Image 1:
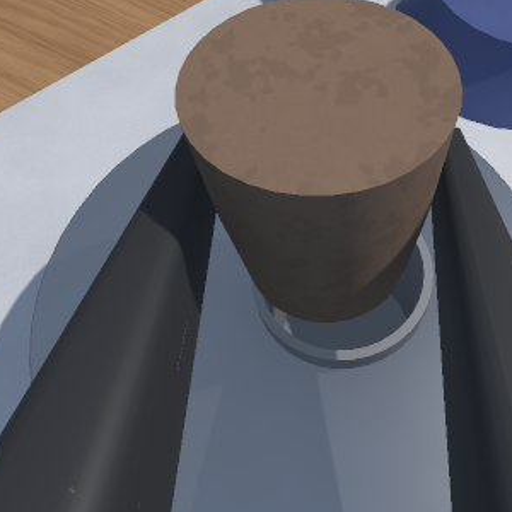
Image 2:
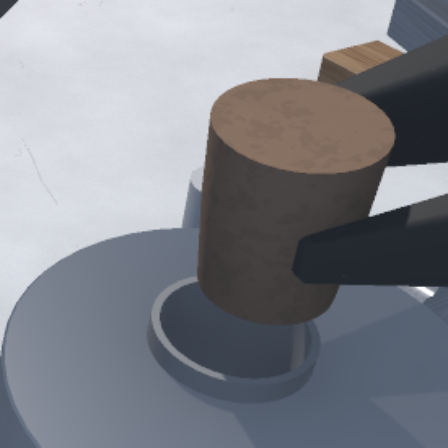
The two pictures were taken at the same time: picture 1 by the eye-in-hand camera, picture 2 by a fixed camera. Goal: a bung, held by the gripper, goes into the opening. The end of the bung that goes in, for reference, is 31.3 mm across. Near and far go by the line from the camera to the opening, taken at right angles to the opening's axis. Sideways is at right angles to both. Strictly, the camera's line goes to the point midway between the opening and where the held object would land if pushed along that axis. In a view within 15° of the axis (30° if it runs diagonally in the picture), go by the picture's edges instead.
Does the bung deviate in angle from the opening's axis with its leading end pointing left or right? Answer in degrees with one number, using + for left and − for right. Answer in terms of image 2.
-3
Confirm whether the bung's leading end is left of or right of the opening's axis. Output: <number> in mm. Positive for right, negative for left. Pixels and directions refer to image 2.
3.2
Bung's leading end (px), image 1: [327, 247]
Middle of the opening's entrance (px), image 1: [342, 269]
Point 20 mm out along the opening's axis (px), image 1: [339, 217]
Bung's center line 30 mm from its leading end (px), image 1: [322, 127]
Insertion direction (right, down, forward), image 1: [0.00, 0.54, 0.84]
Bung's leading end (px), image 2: [265, 281]
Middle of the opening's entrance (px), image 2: [235, 327]
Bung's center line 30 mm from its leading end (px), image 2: [293, 159]
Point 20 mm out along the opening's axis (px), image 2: [257, 253]
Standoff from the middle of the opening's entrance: 13.7 mm
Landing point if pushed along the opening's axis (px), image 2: [250, 331]
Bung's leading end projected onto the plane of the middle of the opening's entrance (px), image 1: [330, 280]
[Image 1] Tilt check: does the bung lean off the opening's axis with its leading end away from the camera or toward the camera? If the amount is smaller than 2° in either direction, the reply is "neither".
Toward
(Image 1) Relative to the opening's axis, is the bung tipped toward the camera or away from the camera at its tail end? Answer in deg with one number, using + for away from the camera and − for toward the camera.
3
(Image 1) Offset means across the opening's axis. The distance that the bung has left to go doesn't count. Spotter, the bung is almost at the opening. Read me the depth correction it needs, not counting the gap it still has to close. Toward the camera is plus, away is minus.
-2.1 mm
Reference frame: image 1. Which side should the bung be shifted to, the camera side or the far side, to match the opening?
The far side, 2.1 mm.
